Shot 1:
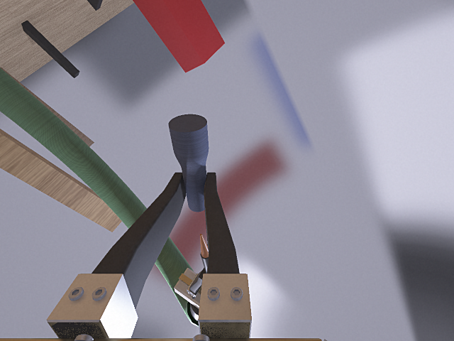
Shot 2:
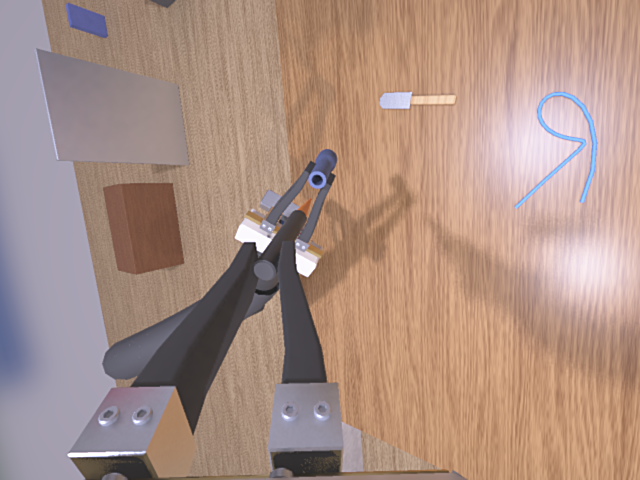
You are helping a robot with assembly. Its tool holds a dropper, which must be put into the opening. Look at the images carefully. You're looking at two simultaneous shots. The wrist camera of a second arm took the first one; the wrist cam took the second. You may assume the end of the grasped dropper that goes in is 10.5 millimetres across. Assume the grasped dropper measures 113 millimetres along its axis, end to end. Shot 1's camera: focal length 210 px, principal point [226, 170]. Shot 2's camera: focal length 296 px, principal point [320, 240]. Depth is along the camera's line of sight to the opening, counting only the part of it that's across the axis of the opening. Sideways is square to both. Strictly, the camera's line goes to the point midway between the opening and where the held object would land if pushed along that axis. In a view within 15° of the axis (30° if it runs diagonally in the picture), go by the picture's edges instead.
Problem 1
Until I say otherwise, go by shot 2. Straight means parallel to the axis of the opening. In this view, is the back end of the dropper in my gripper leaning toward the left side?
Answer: Yes
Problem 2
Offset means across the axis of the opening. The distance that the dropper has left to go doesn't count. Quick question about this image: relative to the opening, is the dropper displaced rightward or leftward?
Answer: It's displaced rightward.
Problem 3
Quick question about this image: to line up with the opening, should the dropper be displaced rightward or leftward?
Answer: It should be displaced leftward.
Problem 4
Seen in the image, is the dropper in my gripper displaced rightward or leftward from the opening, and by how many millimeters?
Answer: Rightward, 2.1 mm
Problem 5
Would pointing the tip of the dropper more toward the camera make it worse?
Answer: No
